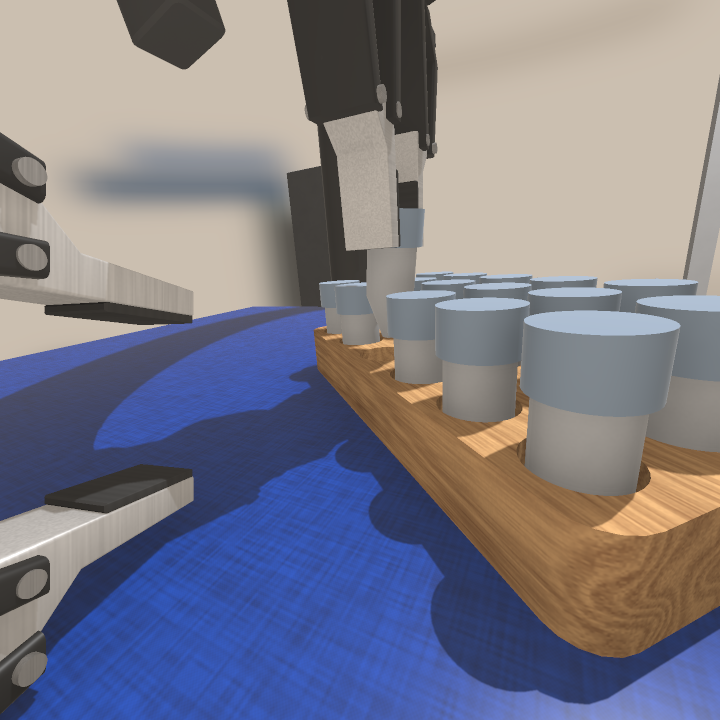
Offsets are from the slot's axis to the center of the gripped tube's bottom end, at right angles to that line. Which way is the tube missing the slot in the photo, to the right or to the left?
It's missing it to the right.

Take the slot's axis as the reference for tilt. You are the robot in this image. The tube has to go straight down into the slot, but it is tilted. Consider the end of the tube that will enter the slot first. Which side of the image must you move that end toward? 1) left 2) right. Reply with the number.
2

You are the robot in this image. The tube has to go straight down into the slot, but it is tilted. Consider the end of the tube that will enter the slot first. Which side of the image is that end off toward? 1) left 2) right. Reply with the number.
1

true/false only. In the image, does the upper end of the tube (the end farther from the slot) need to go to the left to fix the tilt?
true

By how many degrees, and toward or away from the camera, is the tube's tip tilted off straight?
5.6 degrees, away from the camera.

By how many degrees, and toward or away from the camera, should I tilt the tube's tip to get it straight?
5.6 degrees, toward the camera.

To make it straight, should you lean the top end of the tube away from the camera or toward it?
away
